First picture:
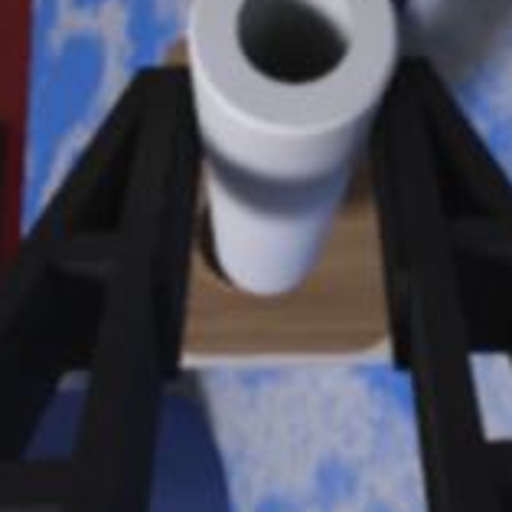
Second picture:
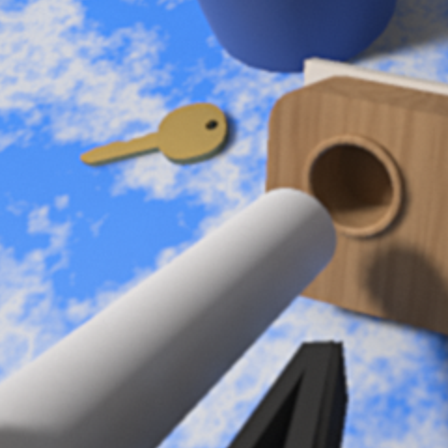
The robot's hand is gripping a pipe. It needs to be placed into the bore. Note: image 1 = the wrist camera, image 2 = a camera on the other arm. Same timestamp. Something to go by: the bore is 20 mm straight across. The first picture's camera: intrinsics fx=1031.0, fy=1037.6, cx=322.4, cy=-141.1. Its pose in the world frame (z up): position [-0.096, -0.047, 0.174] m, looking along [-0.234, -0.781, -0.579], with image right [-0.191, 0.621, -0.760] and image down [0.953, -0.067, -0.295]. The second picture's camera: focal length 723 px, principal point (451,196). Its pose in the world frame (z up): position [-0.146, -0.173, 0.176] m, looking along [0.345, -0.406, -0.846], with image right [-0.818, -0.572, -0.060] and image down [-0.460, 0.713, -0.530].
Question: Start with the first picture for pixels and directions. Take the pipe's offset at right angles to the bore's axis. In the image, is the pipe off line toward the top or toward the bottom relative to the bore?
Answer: Toward the bottom

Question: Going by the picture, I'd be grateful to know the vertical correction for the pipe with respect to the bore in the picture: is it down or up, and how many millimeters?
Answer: Up, 4.4 mm

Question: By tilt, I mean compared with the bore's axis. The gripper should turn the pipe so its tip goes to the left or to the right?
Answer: So the tip goes to the right.

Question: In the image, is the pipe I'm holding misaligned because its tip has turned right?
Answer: No

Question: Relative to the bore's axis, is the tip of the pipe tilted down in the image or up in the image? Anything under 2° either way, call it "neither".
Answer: neither

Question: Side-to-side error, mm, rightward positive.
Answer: 4.9 mm

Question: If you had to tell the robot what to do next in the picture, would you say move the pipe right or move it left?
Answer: I'd say move it left.

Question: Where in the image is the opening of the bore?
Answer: (246,229)

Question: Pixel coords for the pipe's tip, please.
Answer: (268,238)

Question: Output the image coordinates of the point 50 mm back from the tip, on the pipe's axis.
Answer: (275,180)

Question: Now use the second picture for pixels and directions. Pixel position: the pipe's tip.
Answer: (292,233)

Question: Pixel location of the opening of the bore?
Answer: (350,188)

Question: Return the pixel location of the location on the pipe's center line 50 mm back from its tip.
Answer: (135,371)

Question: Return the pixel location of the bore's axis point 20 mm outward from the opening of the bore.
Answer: (312,217)

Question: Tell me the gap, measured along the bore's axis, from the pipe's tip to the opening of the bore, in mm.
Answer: 19.0 mm

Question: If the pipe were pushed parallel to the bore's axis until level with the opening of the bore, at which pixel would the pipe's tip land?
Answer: (330,203)

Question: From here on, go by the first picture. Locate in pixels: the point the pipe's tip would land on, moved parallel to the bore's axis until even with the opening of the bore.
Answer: (270,252)
